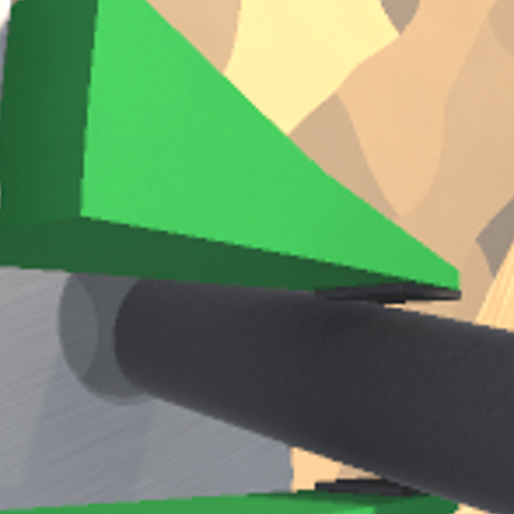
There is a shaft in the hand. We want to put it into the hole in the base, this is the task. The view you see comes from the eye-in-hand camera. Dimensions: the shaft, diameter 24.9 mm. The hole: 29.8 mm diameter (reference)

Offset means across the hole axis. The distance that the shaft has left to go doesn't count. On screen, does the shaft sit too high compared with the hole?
No

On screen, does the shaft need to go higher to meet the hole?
Yes

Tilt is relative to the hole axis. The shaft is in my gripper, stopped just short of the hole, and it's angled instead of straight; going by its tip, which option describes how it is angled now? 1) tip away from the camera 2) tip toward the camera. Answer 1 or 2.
1

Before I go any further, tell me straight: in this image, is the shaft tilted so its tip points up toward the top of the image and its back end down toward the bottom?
Yes
